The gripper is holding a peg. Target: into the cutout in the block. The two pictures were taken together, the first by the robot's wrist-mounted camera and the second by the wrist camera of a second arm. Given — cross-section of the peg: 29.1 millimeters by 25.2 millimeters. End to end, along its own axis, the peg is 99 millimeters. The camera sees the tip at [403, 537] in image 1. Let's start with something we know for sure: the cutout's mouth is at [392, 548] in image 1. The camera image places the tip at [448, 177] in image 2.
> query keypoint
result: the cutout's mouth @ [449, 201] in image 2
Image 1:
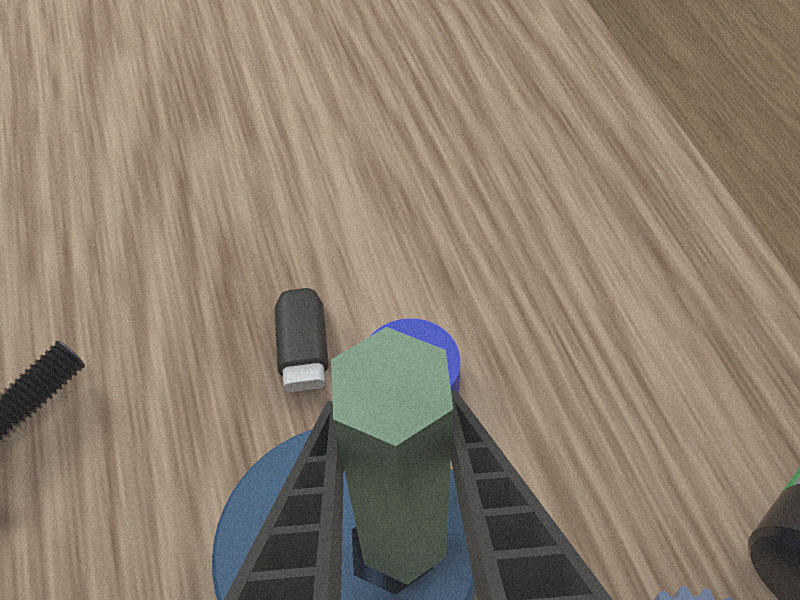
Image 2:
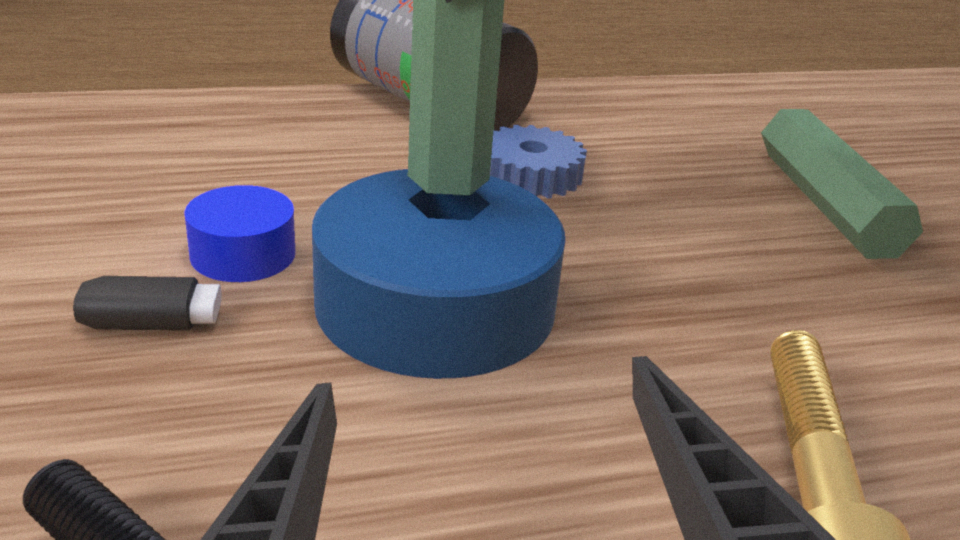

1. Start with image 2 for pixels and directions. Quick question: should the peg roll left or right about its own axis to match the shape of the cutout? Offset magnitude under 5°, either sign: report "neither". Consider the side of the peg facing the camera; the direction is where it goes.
neither
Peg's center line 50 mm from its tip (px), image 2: [456, 40]
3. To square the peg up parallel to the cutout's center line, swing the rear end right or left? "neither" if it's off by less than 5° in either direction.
neither
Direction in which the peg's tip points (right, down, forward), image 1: [0.03, 0.57, 0.82]
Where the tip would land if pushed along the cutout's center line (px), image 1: [404, 545]
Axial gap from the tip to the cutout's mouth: 7.5 mm
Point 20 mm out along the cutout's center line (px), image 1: [388, 526]
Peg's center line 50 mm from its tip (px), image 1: [398, 473]
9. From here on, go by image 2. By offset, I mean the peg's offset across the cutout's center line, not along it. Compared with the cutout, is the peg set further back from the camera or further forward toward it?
Further back
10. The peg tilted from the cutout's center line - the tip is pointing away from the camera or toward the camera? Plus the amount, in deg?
Toward, 1°
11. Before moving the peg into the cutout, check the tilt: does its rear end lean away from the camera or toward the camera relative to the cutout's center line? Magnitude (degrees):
Away, 1°
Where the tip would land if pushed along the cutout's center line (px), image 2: [447, 196]
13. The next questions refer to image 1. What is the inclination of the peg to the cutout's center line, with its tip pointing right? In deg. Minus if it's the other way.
-1
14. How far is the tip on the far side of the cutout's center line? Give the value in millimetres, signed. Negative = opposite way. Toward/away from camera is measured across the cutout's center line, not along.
0.3
